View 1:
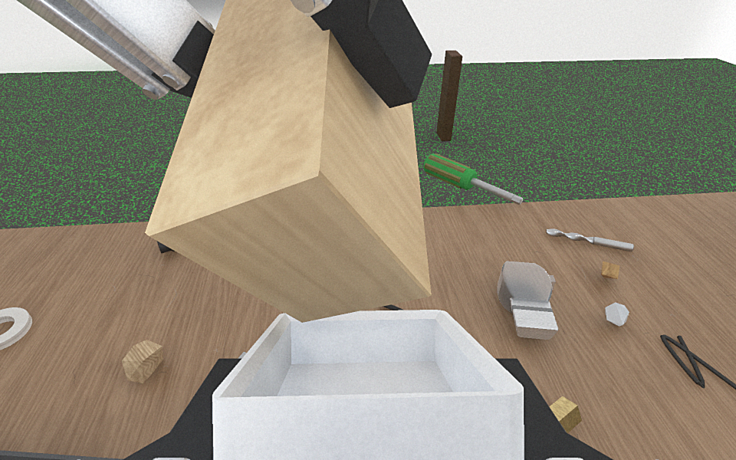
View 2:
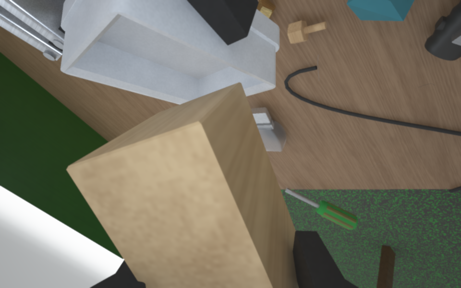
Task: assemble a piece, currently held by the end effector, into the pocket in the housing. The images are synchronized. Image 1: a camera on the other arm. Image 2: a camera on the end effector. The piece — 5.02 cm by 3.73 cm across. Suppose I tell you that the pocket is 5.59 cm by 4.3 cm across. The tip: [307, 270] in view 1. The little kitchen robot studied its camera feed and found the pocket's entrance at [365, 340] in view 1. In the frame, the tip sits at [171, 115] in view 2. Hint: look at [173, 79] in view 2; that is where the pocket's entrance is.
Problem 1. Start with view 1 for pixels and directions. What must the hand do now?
Swing the piece's tail end 2 degrees to the left and 34 degrees nearer to the camera, pivoting on its tip. Roll it 28 degrees anticlockwise, as seen from its tail end. Move the piece 12.5 mm to the right and 7.0 mm further from the camera. Then push it straight in.
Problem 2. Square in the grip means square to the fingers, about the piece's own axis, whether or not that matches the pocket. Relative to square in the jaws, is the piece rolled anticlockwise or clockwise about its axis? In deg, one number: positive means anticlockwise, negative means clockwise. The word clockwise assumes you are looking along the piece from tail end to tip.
11
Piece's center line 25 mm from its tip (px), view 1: [315, 179]
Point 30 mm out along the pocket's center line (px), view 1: [364, 209]
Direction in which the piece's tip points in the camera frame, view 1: [0.01, 0.83, -0.55]
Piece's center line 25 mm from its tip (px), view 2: [203, 183]
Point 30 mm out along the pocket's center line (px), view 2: [169, 160]
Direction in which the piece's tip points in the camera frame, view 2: [-0.36, -0.89, -0.29]
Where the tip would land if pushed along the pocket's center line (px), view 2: [174, 62]
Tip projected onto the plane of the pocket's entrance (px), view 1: [308, 351]
